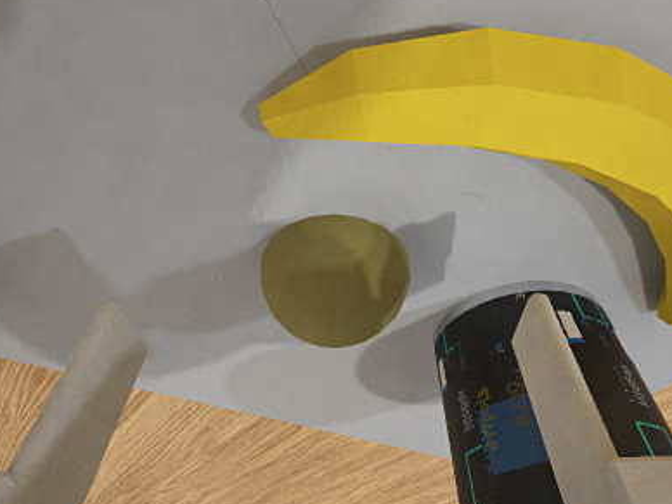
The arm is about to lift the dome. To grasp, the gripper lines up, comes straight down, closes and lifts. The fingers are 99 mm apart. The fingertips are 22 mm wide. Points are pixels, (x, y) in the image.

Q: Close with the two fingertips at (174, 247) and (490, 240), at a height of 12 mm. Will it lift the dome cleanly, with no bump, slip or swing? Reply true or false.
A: false
